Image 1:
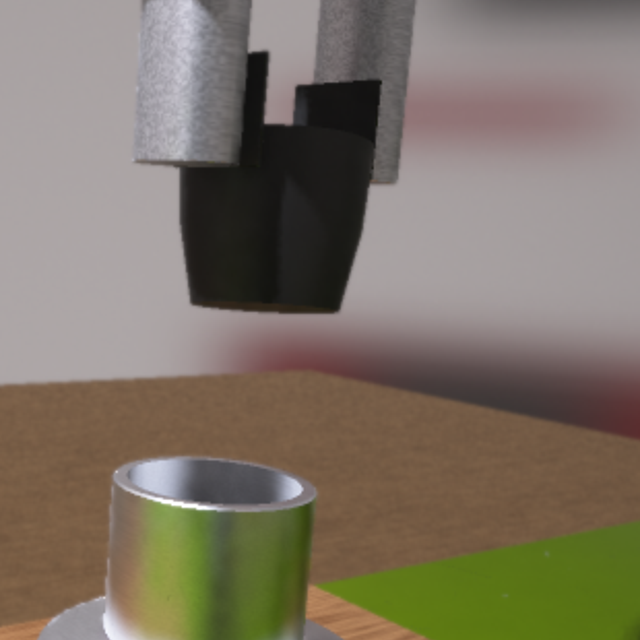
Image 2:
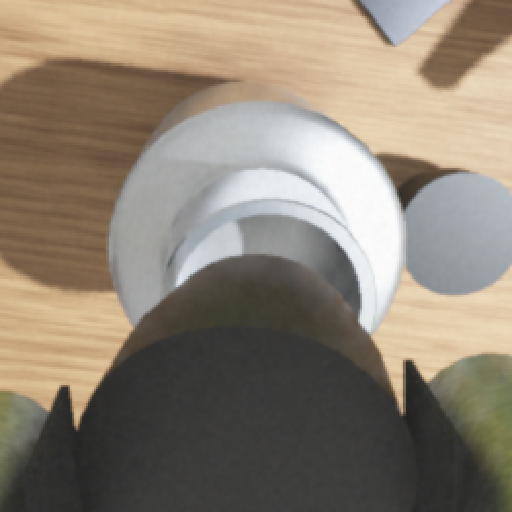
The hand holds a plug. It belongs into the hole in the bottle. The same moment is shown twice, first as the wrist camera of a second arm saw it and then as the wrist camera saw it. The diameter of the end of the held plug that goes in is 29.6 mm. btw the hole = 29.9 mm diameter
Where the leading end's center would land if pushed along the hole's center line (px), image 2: (246, 276)
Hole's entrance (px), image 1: (213, 480)
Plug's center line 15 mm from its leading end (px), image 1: (270, 217)

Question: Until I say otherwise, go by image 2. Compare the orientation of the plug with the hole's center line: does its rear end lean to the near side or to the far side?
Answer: Far side

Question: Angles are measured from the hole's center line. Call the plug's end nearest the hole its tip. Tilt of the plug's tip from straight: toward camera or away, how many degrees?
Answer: Toward, 4°
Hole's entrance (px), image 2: (268, 306)
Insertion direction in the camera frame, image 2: [-0.02, -0.32, 0.95]
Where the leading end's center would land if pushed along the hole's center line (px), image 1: (249, 484)
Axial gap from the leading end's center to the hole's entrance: 30.0 mm
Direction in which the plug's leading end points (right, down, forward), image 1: [-0.07, 1.00, 0.03]

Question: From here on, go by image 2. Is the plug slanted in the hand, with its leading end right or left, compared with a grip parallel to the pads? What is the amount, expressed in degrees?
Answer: 6 degrees right
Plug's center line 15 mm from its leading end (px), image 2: (249, 413)

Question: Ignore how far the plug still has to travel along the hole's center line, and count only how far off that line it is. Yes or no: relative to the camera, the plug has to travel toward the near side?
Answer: No
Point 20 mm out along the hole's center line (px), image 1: (222, 365)
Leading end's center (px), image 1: (263, 308)
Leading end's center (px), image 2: (256, 347)

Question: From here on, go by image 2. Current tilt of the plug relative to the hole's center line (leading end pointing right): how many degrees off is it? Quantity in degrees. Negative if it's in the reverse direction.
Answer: 7

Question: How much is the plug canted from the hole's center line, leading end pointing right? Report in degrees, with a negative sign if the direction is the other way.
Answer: 7
